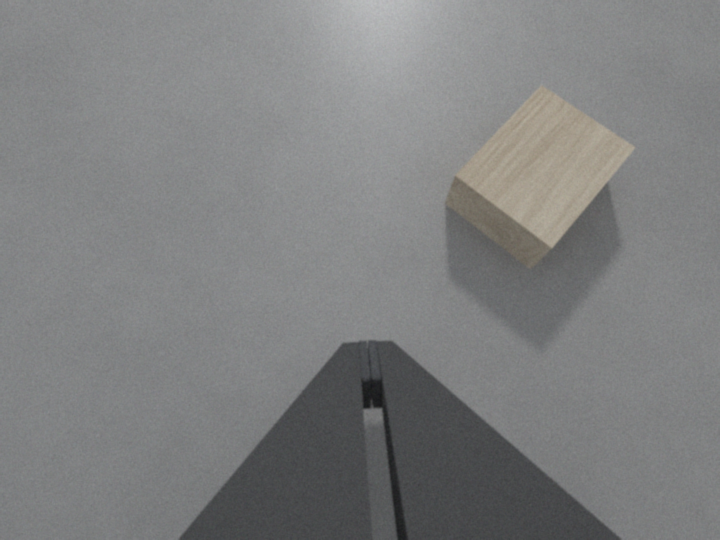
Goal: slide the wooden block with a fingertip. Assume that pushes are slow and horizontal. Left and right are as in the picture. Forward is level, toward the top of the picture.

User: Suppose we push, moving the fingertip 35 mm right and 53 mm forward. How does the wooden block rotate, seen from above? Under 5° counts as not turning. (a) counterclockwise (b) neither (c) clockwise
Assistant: c

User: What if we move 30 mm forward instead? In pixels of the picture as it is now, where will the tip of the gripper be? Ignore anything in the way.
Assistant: (367, 251)

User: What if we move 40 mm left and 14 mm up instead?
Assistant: (205, 343)
